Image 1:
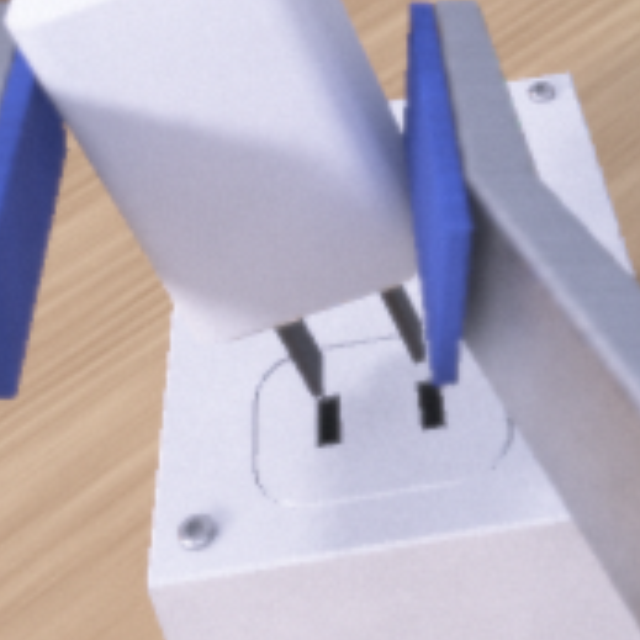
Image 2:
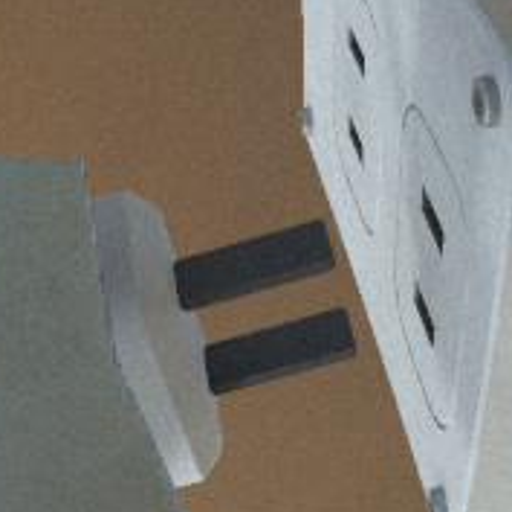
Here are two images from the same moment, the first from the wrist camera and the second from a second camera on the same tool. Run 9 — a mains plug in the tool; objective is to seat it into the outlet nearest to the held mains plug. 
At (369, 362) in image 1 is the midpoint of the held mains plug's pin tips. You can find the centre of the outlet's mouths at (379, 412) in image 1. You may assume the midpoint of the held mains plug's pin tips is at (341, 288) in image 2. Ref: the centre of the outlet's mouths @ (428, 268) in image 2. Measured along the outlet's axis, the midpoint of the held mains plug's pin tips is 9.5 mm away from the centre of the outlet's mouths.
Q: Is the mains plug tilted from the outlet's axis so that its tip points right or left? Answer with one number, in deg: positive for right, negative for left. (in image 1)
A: 12
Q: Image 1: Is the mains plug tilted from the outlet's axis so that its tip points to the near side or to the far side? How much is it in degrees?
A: near side, 3°
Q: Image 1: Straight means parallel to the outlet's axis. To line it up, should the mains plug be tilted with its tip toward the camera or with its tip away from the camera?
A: Tilt it 3° with its tip away from the camera.
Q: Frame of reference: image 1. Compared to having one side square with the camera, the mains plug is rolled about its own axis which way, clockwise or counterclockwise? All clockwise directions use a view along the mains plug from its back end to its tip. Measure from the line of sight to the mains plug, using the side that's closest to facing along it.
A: clockwise
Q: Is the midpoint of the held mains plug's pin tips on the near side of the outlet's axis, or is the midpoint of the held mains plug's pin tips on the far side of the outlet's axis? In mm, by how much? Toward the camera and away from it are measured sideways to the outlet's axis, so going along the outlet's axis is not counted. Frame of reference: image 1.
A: near side, 1 mm
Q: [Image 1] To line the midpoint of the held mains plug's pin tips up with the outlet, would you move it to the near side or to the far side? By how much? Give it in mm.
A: far side, 1 mm
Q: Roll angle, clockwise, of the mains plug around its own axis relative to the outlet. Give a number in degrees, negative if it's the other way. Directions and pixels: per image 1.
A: 0
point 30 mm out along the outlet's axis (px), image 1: (339, 223)
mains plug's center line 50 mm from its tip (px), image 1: (192, 25)
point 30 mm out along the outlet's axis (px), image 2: (142, 308)
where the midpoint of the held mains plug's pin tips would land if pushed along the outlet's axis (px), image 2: (431, 274)
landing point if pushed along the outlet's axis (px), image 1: (381, 418)
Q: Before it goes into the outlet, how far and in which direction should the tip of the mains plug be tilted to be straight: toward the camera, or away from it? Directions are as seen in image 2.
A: 9° away from the camera
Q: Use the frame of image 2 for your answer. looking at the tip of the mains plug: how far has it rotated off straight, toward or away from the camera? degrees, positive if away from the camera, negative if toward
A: -9°
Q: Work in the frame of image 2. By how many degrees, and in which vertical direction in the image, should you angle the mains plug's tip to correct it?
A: 8° down
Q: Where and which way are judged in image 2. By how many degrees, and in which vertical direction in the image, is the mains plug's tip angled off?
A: 8° up
